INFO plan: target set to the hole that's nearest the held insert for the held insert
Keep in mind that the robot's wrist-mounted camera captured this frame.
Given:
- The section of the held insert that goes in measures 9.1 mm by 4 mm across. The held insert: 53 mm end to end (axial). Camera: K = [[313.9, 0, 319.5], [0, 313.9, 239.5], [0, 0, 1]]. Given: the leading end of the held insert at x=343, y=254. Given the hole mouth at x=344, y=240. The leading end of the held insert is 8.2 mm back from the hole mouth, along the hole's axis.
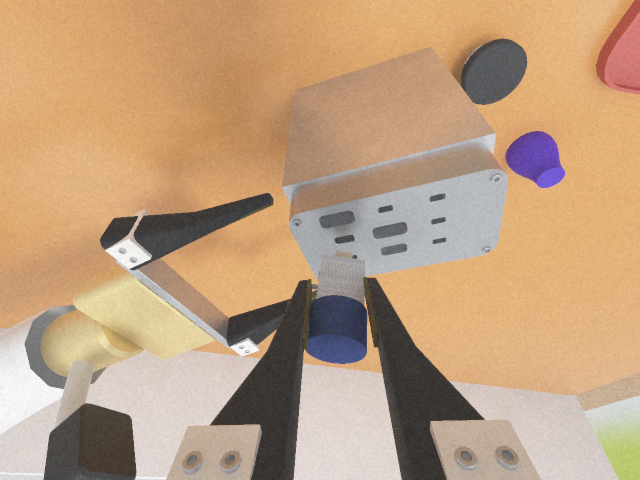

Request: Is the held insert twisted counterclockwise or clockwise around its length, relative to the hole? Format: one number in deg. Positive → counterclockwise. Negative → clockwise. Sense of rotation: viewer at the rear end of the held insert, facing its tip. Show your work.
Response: Across its tip, its midline runs from x=335, y=252 to x=351, y=255
Matched to the hole, that would run from x=335, y=255 to x=351, y=253
So it's rolled about 22° clockwise
Answer: -22

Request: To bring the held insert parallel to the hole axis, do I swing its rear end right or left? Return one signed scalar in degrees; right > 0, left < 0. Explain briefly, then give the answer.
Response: Tip at x=343, y=254
50 mm back along its center line: x=335, y=343
If it were straight, that would be at x=349, y=347
The difference has a component of 13.9 px left
At about 2.44 px/mm, that's 13.9 / 2.44 = 5.7 mm
Its rear end leans asin(5.7 / 50) = 7° that way, so its tip points right
Answer: +7

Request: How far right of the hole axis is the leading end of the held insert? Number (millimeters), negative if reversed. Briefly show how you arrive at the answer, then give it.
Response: Tip at x=343, y=254, hole at x=344, y=240
Gap along the axis ≈ 8.2 mm
Pushed straight in, it lands at x=342, y=242
Its miss has a component of 1.9 px left
Scale that way ≈ 1.87 px/mm
Offset = 1.9 / 1.87 = 1.0 mm
Answer: -1.0

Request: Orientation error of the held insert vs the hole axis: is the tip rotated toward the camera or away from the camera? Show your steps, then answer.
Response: Tip at x=343, y=254
50 mm back along its center line: x=335, y=343
If it were straight, that would be at x=349, y=347
The difference has a component of 3.2 px toward the camera
At about 1.04 px/mm, that's 3.2 / 1.04 = 3.1 mm
Its rear end leans asin(3.1 / 50) = 4° that way, so its tip points away from the camera
Answer: away

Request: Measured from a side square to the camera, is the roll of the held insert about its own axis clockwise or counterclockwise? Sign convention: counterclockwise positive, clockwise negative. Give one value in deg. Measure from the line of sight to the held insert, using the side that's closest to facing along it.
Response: -4
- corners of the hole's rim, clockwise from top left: x=333, y=238, x=352, y=234, x=354, y=241, x=336, y=245
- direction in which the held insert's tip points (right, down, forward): [0.12, -0.70, 0.71]
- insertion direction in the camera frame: [0.00, -0.74, 0.68]
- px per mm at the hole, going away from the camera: 1.3
